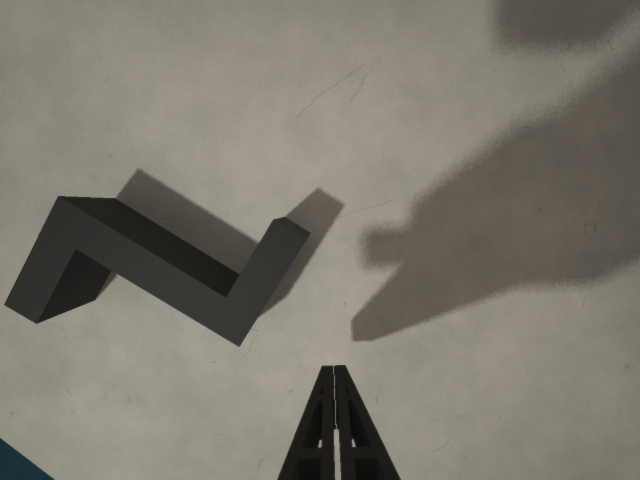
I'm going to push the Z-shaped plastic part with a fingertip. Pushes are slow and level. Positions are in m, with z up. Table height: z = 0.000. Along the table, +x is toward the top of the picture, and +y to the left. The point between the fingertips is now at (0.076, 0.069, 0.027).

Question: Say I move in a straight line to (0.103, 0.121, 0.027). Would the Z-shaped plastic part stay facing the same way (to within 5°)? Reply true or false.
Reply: true

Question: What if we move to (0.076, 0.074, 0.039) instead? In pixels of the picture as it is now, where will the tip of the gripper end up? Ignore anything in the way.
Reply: (321, 396)

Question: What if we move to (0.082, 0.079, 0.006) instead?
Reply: (313, 342)
